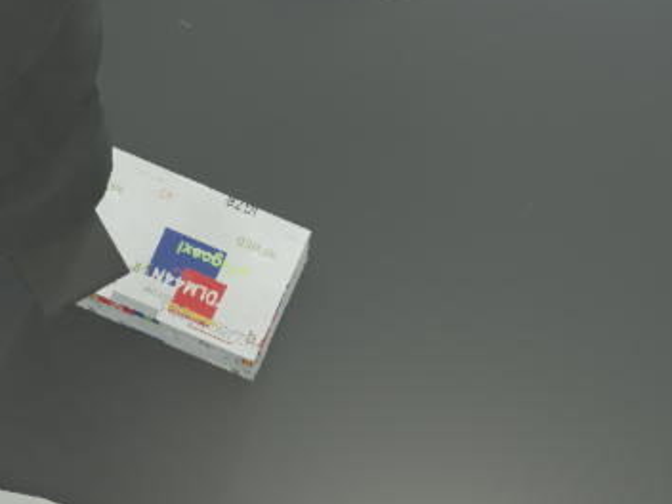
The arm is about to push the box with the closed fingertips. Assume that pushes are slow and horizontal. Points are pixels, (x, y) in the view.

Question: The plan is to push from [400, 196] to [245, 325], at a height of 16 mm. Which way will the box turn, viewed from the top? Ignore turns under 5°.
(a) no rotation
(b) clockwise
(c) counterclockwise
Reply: b
